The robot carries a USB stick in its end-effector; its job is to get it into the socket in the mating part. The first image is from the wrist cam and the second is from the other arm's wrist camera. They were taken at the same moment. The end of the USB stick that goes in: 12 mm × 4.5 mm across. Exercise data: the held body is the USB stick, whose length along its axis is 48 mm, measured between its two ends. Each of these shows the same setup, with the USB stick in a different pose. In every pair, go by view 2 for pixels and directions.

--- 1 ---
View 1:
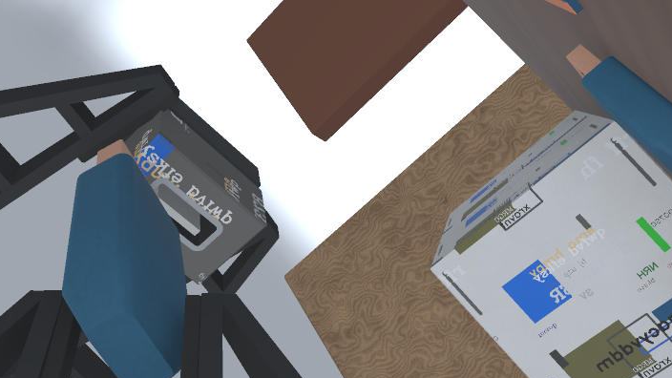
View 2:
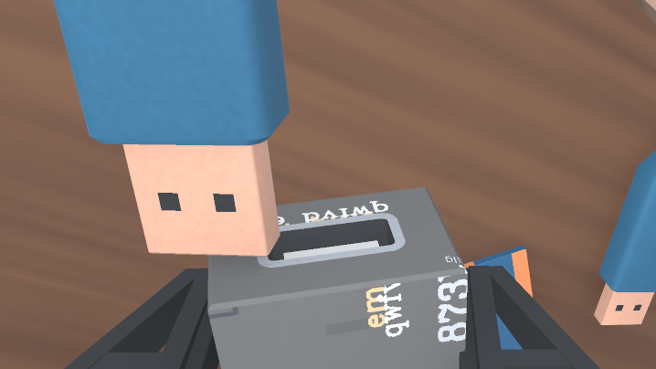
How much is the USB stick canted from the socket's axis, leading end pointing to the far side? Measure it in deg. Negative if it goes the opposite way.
-6

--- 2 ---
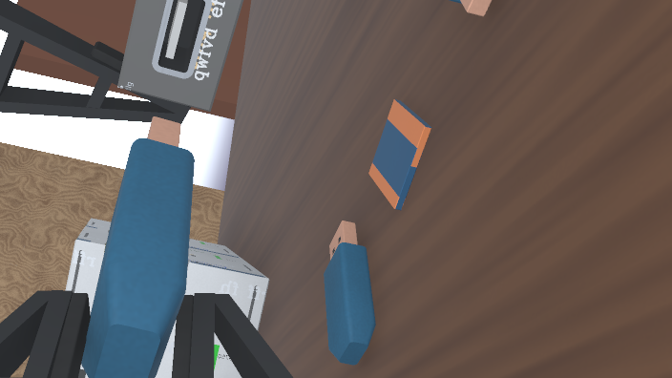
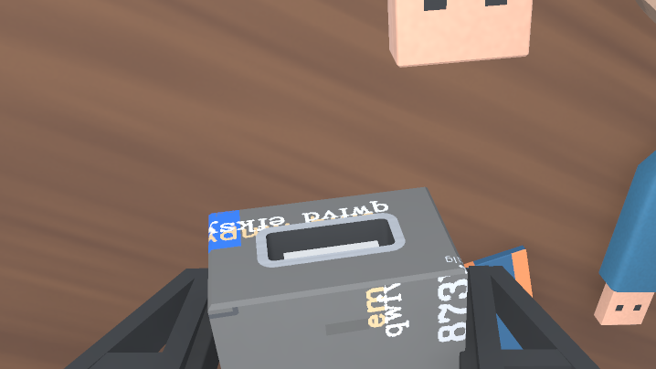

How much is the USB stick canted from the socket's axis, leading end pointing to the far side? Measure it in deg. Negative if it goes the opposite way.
0

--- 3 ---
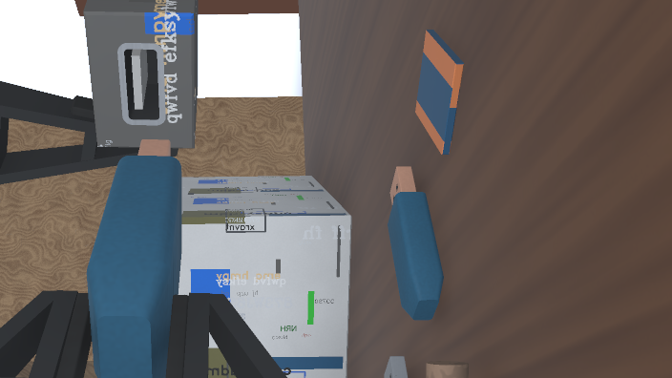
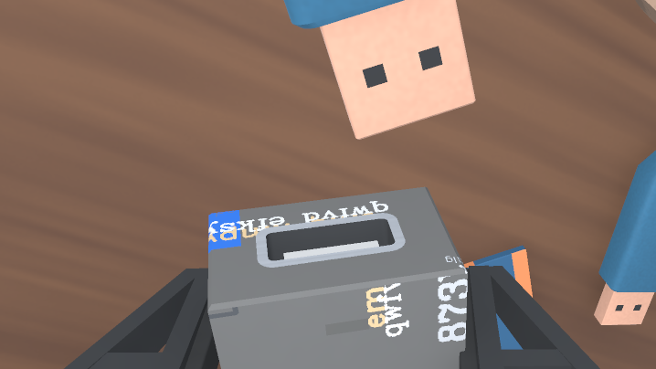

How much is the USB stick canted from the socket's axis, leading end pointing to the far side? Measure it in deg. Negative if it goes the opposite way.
1

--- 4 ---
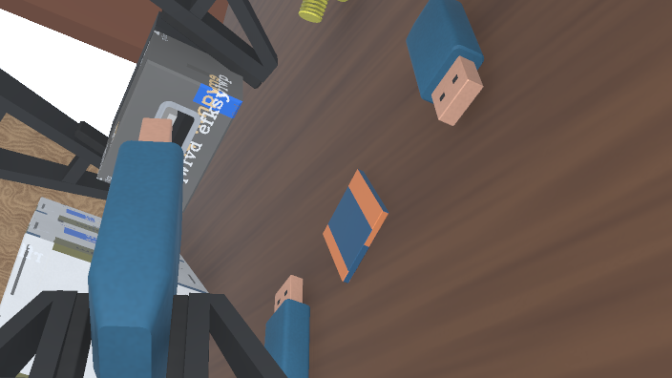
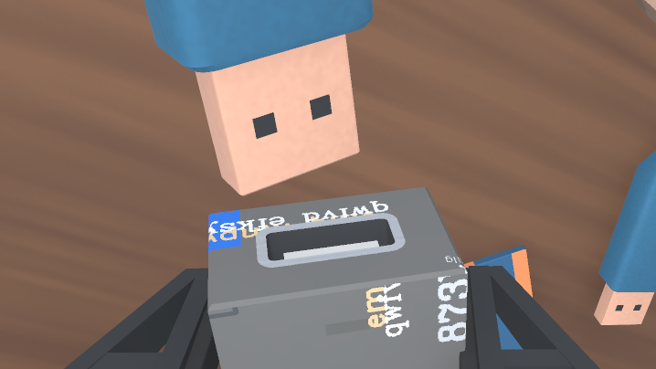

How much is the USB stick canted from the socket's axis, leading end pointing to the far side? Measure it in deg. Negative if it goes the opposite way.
0

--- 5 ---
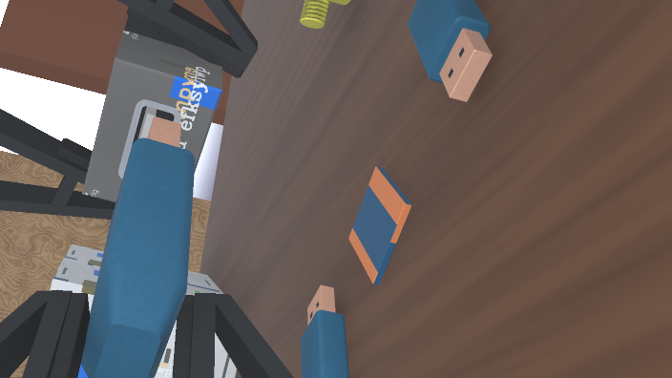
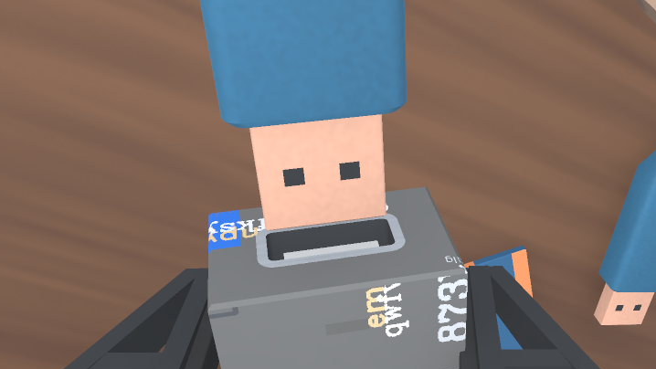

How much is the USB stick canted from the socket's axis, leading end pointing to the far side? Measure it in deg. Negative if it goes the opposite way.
0
